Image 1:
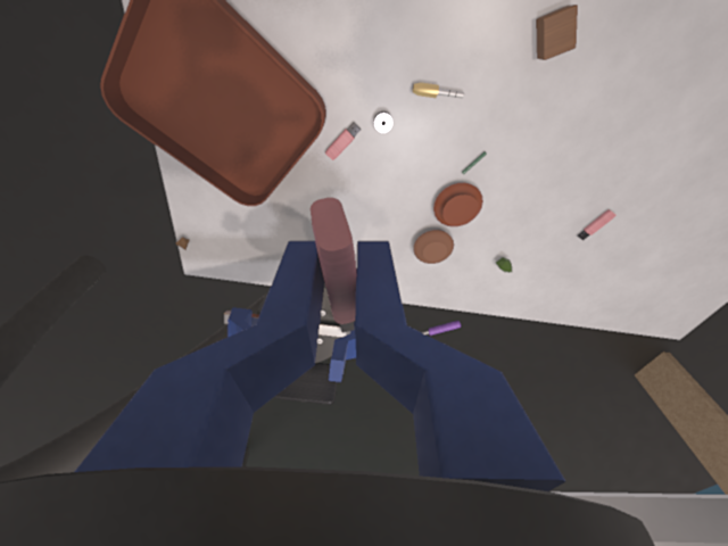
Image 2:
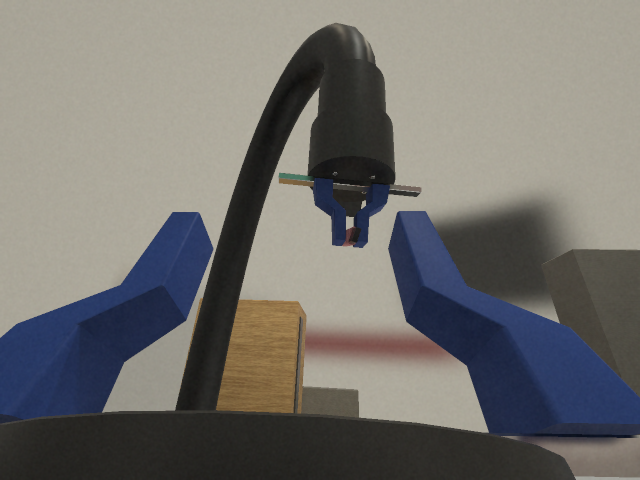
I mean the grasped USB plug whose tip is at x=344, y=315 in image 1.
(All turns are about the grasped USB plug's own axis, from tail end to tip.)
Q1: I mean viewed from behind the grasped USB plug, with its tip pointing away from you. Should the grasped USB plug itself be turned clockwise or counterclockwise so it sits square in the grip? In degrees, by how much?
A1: 15.6 degrees clockwise

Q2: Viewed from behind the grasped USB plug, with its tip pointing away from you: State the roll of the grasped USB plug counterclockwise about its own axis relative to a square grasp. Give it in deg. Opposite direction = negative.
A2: 15.6

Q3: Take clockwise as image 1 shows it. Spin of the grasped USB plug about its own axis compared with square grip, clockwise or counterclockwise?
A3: counterclockwise

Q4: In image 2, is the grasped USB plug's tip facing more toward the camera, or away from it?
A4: toward
